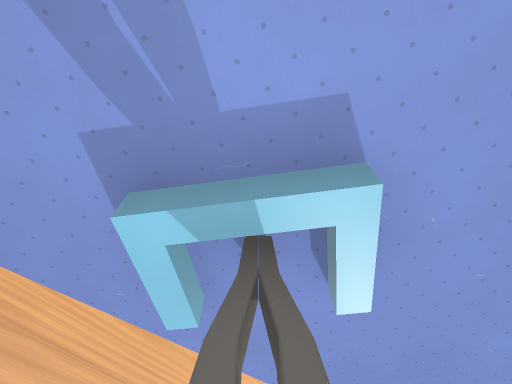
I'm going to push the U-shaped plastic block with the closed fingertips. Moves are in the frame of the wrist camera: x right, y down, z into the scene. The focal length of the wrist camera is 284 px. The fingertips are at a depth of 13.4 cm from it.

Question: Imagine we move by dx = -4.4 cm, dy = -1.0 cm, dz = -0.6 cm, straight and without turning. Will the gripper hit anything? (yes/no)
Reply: yes
